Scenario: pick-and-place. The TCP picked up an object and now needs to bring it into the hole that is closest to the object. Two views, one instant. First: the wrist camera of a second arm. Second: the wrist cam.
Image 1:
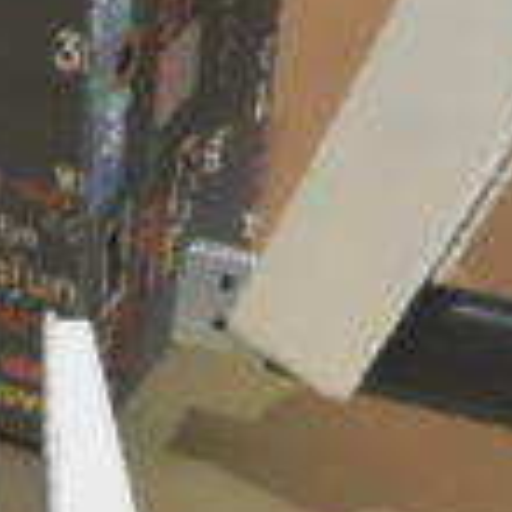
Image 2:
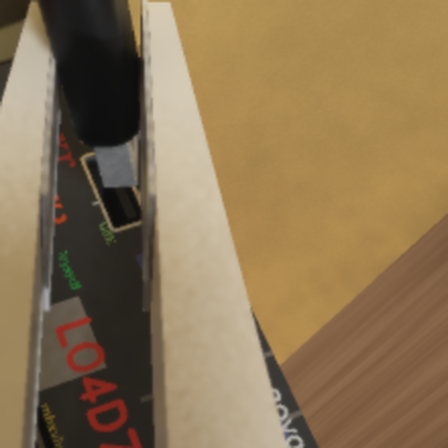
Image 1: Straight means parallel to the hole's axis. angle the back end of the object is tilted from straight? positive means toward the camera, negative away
-8°

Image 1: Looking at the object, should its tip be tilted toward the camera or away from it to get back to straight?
away

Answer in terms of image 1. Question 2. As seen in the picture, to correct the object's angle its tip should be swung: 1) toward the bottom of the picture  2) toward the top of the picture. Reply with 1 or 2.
2

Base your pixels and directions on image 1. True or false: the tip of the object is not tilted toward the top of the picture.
True
